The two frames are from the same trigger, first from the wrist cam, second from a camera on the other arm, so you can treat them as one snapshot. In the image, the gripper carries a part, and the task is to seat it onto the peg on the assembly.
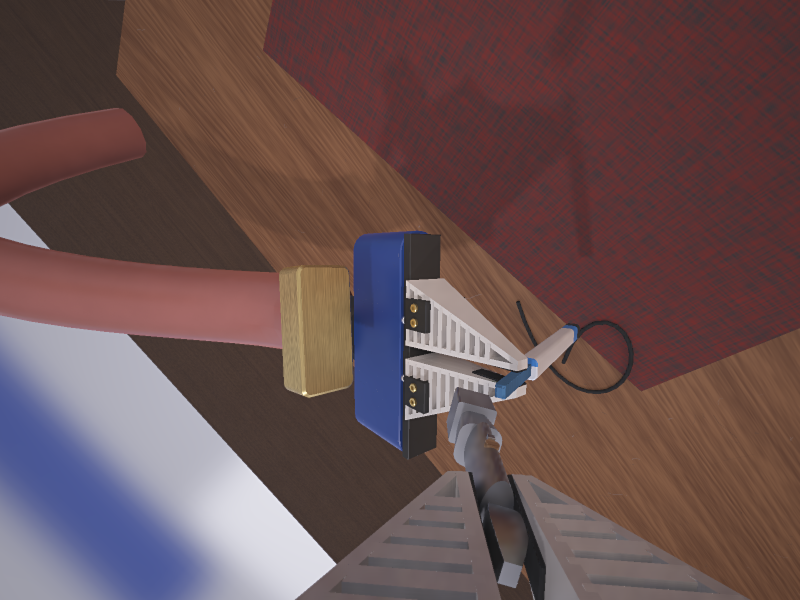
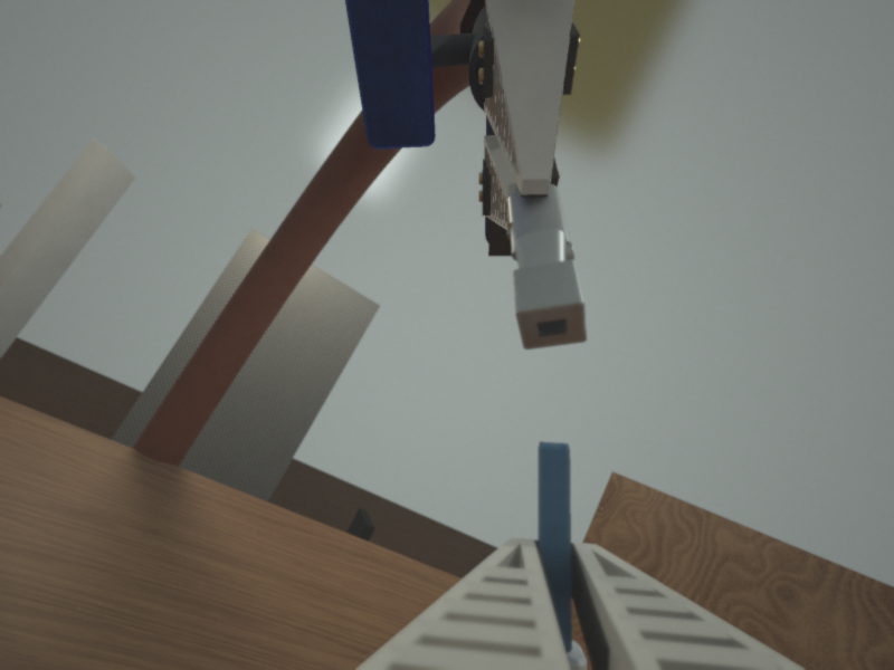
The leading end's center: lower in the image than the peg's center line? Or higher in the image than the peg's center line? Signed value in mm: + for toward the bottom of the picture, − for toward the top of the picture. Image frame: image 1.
-0.7
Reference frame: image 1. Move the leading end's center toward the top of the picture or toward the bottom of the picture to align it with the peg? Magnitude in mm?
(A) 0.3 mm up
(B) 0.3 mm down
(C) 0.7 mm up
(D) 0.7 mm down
D
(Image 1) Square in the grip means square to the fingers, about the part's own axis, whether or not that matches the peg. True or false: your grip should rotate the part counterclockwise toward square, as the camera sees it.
True
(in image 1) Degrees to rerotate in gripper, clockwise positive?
-12.8°
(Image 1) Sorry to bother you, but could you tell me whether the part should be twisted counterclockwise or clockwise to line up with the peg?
Counterclockwise
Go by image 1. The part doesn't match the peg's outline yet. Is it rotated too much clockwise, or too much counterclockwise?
It's rotated too much clockwise.
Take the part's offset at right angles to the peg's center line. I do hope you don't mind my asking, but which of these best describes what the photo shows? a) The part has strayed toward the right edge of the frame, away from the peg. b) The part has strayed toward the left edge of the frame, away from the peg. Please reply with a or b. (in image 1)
b
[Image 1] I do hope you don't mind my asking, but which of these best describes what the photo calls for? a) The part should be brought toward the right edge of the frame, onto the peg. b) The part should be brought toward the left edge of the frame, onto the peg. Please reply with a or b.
a
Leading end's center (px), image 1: (468, 409)
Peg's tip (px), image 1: (499, 392)
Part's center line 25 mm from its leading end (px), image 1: (476, 443)
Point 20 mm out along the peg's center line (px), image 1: (479, 409)
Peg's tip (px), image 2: (553, 442)
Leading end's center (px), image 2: (552, 328)
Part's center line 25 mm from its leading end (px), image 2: (541, 256)
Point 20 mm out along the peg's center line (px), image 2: (553, 347)
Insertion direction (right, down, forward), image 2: [-0.05, 0.98, -0.21]
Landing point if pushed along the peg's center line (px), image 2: (552, 442)
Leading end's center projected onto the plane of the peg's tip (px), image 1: (493, 389)
